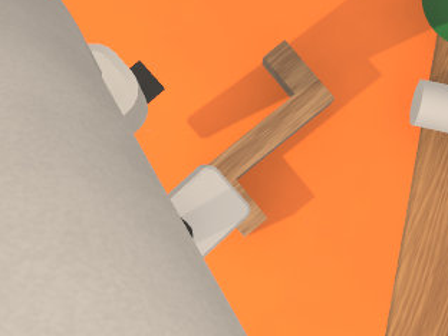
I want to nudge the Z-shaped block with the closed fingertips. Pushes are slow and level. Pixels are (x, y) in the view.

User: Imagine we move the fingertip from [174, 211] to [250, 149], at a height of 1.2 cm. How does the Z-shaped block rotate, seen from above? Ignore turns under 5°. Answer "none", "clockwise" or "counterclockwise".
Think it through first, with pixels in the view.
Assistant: In the view, it goes mostly right.
The center of mass is at [264, 138].
The push's line passes through the center of mass.
Pushing right, through the center of mass, slides it with almost no turn.
Answer: none
